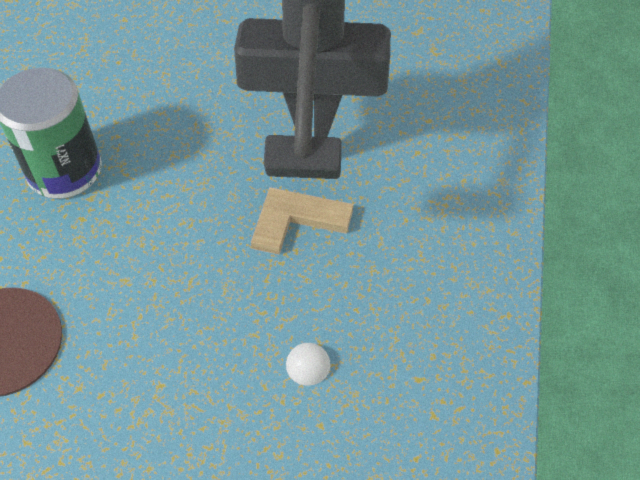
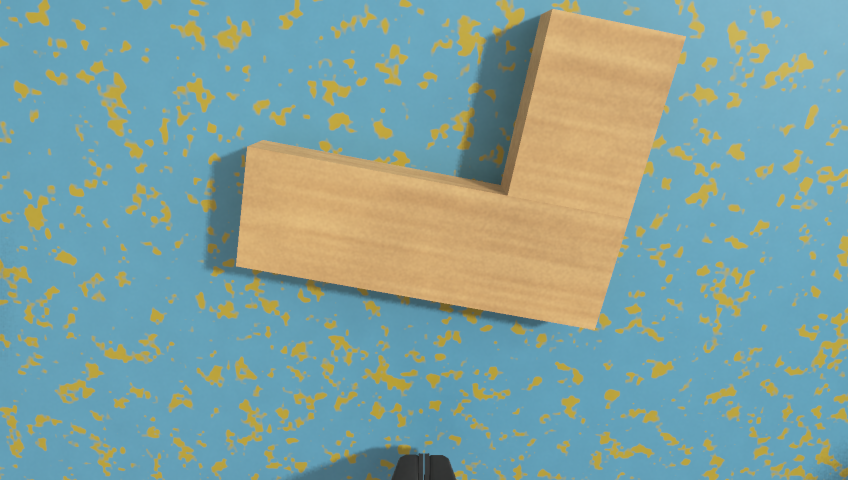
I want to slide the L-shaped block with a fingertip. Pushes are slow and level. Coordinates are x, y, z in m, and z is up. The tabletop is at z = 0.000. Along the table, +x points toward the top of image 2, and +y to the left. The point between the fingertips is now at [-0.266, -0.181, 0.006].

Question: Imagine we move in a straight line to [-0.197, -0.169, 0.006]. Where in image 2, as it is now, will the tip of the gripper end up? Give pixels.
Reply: [367, 205]

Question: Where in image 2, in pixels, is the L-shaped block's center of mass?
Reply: [476, 200]

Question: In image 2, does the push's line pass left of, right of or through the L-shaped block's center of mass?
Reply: Left of it

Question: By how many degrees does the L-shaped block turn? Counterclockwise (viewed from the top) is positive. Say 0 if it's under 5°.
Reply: -24

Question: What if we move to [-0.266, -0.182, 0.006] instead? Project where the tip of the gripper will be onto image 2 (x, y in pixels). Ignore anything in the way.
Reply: [427, 463]
